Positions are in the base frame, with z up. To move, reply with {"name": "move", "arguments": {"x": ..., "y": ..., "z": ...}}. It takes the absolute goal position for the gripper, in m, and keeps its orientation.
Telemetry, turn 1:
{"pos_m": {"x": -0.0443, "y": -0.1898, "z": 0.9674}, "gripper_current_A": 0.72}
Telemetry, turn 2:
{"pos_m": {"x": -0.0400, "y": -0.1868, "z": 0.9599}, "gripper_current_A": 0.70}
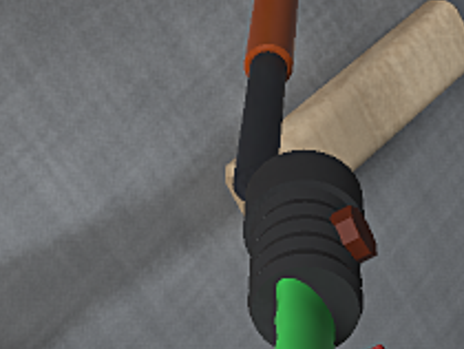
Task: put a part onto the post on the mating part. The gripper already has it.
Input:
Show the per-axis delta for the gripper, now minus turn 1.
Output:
{"x": 0.0043, "y": 0.0030, "z": -0.0075}
